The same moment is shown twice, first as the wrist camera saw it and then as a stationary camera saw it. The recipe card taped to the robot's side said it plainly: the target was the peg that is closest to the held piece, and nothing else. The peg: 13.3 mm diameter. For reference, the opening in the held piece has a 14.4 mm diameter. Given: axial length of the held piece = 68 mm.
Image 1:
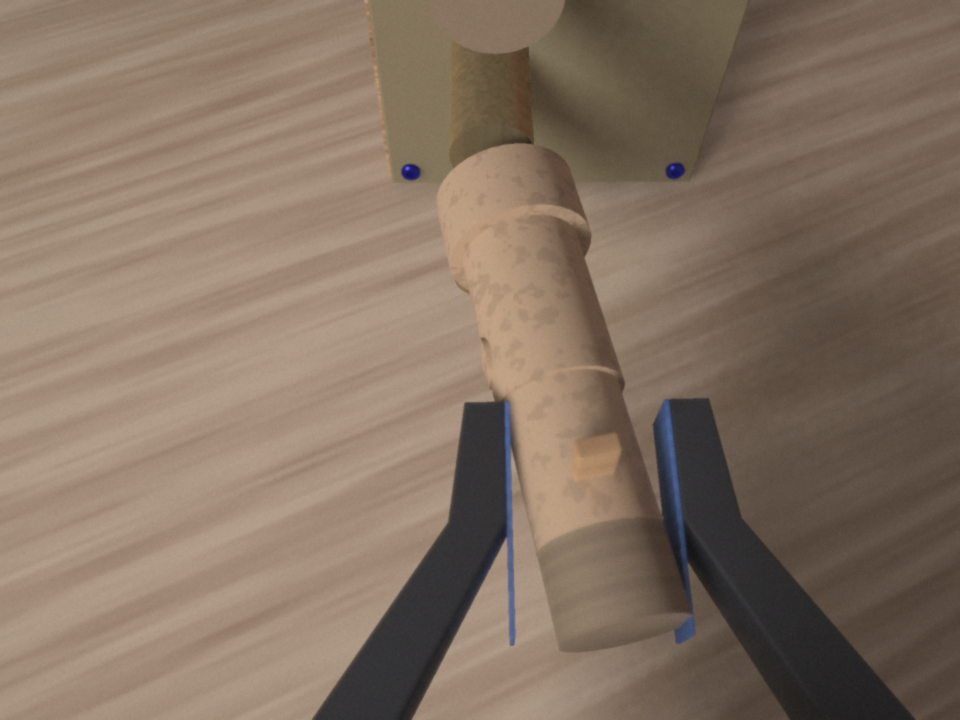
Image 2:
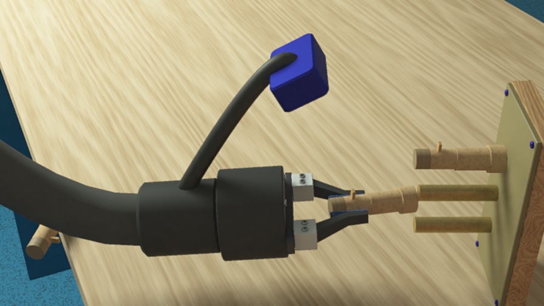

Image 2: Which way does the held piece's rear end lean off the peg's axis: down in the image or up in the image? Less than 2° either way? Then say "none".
Down
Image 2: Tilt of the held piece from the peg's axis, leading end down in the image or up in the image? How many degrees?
Up, 6.2°
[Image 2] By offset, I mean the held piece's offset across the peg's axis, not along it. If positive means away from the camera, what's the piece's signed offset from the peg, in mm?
+1 mm
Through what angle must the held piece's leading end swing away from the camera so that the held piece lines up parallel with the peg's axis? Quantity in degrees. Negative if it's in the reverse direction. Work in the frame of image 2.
-8.7
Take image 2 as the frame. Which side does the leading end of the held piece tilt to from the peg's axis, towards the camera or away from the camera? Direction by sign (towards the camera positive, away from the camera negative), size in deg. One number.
-8.7
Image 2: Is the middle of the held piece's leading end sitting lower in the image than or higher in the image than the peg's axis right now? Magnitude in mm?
Lower, 5 mm
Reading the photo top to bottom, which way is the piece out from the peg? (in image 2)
Toward the bottom
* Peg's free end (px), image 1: [491, 155]
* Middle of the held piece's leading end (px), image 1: [504, 193]
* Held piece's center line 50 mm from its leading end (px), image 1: [585, 487]
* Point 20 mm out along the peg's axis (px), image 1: [493, 260]
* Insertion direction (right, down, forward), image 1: [-0.01, -0.87, 0.49]
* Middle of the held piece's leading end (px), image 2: [413, 198]
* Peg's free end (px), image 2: [418, 192]
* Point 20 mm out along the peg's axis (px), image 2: [393, 192]
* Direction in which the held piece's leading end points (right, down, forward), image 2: [0.98, -0.10, 0.16]
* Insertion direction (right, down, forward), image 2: [1.00, 0.00, 0.00]
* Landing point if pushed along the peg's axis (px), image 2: [418, 198]
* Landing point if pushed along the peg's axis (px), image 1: [503, 175]
